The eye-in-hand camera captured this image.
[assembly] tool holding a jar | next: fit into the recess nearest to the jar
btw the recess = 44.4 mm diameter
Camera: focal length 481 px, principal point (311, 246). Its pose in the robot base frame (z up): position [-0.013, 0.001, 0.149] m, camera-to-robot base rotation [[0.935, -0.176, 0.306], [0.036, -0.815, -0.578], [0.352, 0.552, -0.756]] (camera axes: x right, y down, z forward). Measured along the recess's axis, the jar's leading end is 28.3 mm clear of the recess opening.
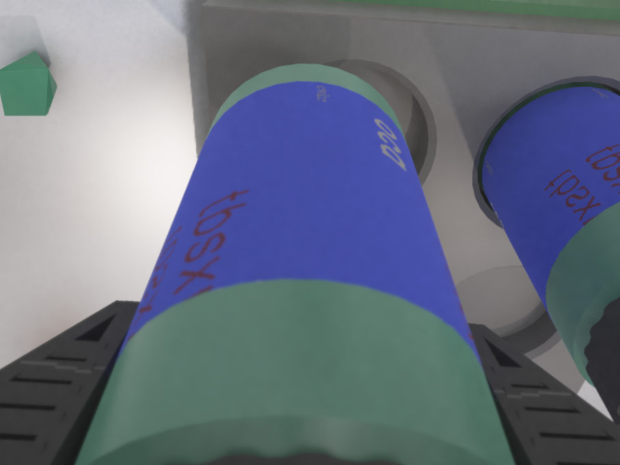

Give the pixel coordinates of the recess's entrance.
(348, 150)

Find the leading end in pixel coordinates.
(306, 159)

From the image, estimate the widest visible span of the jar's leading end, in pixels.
176

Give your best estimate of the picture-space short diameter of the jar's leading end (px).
158

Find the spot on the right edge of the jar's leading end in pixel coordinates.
(394, 159)

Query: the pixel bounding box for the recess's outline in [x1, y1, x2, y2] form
[269, 67, 429, 218]

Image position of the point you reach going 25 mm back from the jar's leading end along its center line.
(304, 226)

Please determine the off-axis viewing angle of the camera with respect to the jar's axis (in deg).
28

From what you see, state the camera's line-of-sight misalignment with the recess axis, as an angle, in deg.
24

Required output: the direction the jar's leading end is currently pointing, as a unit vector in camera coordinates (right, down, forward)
[0.00, -0.62, 0.79]

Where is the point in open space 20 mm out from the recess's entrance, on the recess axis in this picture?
(350, 183)

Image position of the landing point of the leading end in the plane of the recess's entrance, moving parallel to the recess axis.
(311, 114)

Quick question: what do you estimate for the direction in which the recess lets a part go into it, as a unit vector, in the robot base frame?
[0.39, -0.01, -0.92]

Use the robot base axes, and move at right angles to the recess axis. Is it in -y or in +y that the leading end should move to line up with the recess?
-y

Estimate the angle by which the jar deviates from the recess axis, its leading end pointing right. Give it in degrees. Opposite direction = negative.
-2

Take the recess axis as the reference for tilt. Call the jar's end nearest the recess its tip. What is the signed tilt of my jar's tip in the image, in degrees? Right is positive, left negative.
-2°

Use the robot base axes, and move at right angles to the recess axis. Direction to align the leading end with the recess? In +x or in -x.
+x

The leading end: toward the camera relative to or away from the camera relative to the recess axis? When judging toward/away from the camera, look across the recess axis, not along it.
toward

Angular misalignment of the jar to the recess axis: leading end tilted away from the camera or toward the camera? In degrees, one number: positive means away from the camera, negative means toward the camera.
-3

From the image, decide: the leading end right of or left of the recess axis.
left

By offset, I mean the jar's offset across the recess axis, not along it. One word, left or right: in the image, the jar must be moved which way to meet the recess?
right

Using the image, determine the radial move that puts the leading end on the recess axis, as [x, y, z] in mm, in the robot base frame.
[9.6, -9.5, 4.2]
